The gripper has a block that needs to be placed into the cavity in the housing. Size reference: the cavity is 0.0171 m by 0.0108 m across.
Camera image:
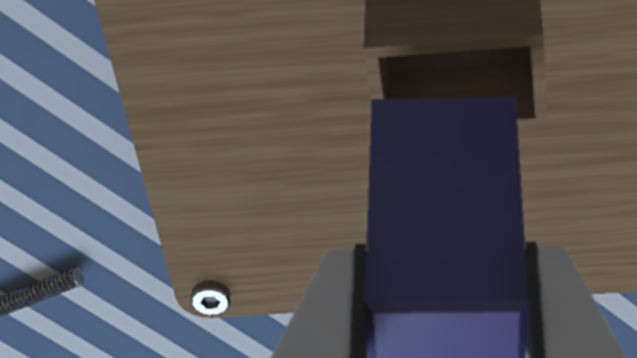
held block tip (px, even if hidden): [444, 124]
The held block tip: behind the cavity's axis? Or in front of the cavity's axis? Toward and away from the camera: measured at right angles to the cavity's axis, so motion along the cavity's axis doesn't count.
in front
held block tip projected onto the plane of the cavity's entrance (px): [443, 80]
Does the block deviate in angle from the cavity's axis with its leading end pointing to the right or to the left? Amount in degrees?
0°
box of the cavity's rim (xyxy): [377, 46, 535, 129]
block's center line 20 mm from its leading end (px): [445, 257]
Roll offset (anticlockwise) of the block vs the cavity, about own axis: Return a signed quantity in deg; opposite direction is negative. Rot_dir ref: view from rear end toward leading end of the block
-4
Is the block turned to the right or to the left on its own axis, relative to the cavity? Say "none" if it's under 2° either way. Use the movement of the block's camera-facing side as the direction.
right
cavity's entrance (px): [457, 88]
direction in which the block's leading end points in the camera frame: [0.01, -0.67, 0.75]
